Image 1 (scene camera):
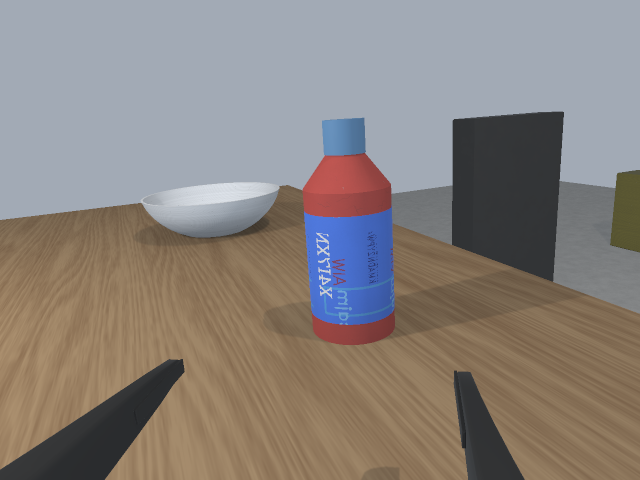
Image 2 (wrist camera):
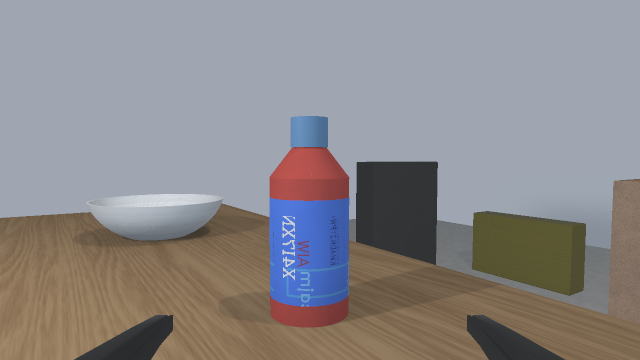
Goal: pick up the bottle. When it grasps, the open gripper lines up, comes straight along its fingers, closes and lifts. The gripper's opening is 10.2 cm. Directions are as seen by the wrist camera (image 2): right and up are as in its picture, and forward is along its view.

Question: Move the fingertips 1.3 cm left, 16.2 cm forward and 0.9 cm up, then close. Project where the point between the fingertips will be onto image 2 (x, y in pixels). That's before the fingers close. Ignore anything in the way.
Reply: [302, 233]

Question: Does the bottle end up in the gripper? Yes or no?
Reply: Yes

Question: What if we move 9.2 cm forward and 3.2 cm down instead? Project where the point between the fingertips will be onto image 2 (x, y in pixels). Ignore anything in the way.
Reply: [320, 321]

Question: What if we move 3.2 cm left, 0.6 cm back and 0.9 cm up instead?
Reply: [224, 301]
